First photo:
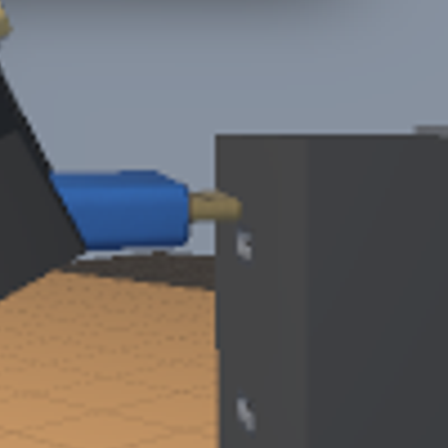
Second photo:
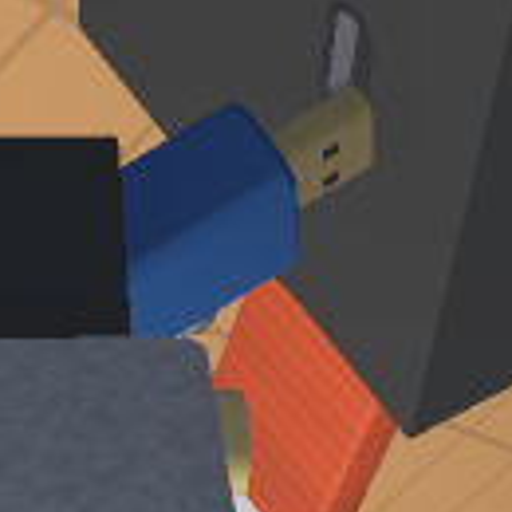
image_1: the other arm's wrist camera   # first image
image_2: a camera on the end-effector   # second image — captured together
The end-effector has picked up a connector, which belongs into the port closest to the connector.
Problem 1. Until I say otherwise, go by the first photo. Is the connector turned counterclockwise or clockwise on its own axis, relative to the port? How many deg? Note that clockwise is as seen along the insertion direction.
clockwise, 6 deg
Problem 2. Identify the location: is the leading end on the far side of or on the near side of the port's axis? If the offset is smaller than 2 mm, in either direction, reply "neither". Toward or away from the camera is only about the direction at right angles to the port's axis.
neither
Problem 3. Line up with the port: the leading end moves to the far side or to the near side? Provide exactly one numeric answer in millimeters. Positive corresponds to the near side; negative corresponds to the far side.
-0.4
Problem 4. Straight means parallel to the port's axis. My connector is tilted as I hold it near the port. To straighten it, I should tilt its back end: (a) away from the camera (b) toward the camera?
a
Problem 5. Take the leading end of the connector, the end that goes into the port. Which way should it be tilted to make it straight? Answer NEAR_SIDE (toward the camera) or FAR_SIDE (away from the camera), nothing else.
NEAR_SIDE
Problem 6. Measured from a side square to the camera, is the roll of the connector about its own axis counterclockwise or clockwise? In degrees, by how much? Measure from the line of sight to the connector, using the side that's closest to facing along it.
Can't tell exactly from this view: probably between 25 deg clockwise and 4 deg counterclockwise. I'd look again from closer, or from another side.
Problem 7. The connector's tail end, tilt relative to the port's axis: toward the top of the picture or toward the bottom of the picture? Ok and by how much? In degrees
down, 1 deg
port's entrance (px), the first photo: (244, 245)
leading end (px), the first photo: (228, 205)
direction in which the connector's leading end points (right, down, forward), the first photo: [0.86, -0.03, 0.50]
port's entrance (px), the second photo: (345, 65)
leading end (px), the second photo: (363, 124)
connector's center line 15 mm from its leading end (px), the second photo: (159, 248)
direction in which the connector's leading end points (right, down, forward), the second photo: [0.85, -0.51, 0.07]
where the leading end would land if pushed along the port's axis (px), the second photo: (388, 112)
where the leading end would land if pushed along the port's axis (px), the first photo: (244, 205)
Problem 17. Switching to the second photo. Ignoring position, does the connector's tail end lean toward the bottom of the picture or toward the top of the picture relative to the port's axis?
down
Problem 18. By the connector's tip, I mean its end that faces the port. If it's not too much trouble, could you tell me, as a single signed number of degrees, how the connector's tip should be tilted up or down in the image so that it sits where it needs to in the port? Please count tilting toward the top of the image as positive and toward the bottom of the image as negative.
-6°
